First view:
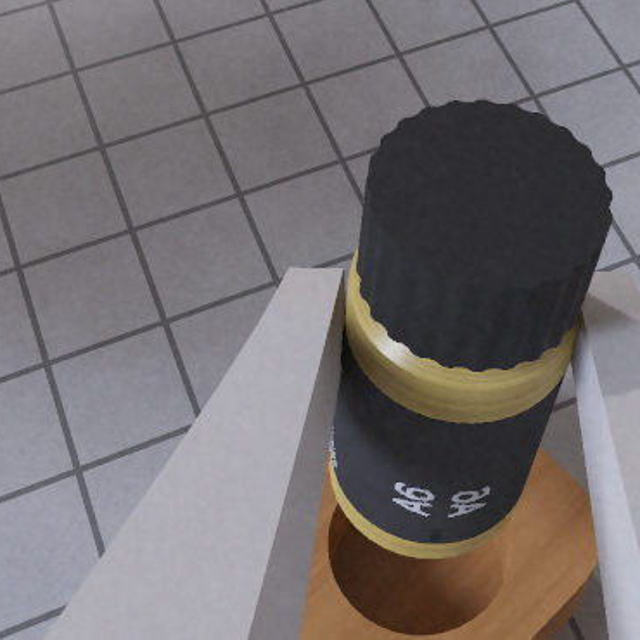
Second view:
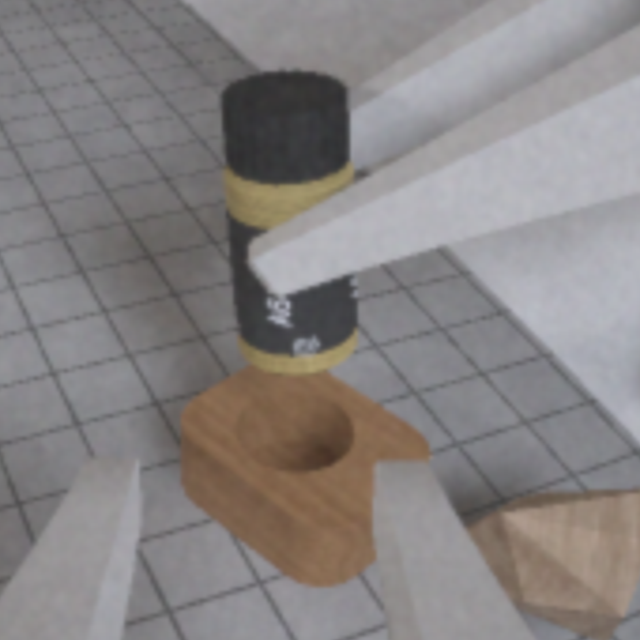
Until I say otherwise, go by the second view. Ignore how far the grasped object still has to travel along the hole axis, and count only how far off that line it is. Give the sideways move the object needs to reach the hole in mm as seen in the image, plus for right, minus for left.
+0.6 mm
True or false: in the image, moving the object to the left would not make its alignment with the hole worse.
False
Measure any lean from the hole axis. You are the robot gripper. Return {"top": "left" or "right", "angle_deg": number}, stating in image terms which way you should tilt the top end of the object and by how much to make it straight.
{"top": "right", "angle_deg": 5.9}
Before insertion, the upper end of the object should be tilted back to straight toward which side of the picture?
Right
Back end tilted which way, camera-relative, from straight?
Away from the camera.
